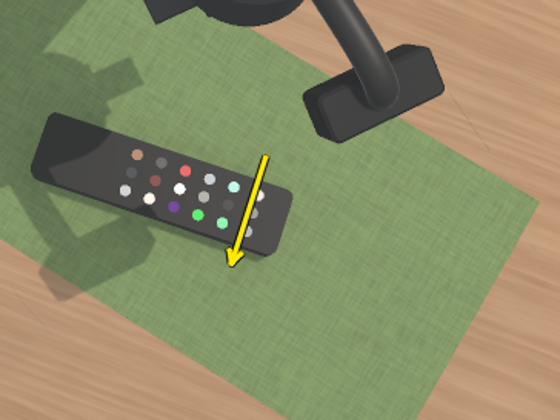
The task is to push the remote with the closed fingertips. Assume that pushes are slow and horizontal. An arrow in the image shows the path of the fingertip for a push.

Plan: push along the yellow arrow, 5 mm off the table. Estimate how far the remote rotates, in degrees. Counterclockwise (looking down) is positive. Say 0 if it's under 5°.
-37
